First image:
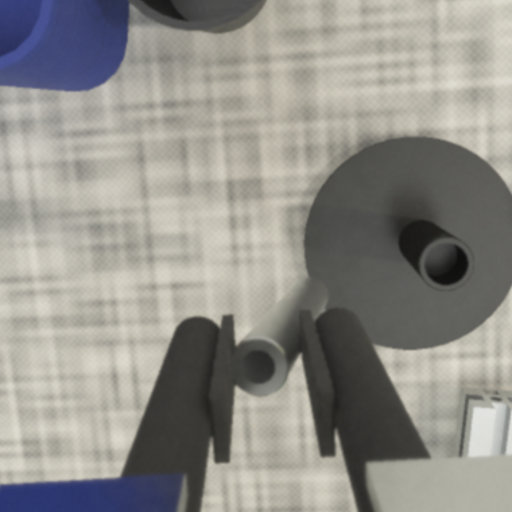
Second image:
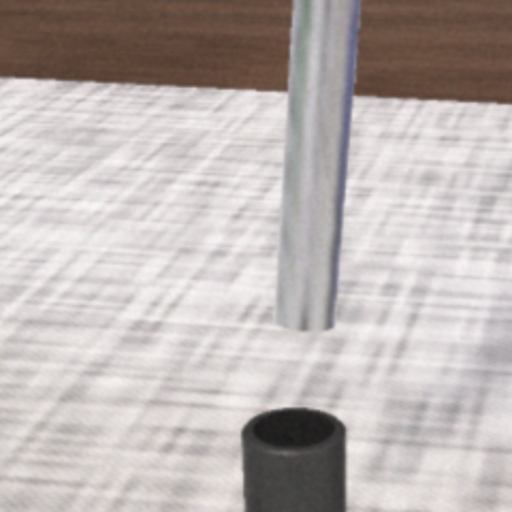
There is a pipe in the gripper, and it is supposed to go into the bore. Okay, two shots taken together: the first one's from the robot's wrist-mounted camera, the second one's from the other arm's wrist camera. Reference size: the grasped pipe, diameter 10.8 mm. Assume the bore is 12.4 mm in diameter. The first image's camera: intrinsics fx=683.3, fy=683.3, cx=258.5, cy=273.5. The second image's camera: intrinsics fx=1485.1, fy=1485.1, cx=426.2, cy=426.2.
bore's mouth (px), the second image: (293, 428)
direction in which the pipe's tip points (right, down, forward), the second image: [-0.10, 0.93, 0.35]
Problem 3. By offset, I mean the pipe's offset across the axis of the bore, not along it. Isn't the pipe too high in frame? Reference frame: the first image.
No
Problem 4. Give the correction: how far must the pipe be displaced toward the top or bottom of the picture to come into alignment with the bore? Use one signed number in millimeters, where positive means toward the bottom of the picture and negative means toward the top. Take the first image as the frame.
-9 mm
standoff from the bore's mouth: 1 mm
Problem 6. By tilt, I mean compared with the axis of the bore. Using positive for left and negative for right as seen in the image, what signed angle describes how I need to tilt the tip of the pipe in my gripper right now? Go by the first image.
6°
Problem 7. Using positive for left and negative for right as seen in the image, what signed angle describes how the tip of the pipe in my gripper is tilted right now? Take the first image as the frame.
-6°
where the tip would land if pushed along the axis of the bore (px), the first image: (309, 294)
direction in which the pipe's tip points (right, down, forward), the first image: [0.18, -0.13, 0.97]
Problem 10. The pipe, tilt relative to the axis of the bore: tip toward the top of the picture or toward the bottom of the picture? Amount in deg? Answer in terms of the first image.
down, 3°
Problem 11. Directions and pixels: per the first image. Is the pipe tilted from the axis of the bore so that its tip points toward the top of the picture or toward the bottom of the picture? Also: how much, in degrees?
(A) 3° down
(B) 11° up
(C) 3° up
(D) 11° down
A
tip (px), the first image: (309, 295)
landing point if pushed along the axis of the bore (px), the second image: (304, 327)
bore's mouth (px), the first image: (446, 264)
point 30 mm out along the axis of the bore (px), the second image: (289, 237)
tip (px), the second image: (304, 322)
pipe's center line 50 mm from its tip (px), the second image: (325, 26)
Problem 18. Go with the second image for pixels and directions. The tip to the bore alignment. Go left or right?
left
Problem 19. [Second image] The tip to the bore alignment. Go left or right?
left
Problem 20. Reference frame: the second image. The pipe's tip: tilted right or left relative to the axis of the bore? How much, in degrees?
left, 5°
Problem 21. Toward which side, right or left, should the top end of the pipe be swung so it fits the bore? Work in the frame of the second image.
left
